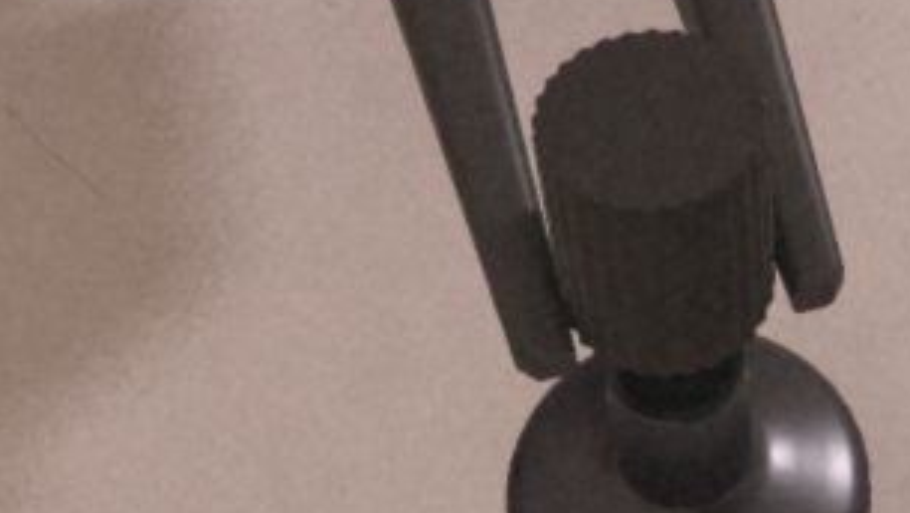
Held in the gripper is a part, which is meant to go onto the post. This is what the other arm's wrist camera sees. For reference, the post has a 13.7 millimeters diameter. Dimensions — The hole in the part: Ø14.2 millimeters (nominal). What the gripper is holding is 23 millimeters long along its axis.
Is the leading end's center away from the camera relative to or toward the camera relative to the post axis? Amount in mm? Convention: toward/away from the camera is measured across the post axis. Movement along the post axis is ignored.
0 mm
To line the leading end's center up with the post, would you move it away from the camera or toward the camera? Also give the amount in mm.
0 mm
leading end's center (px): [668, 283]
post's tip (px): [674, 359]
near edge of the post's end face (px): [681, 423]
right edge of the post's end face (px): [746, 350]
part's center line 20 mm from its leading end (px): [652, 138]
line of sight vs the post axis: 33.3°
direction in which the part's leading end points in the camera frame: [0.04, 0.74, 0.67]
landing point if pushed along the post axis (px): [676, 358]
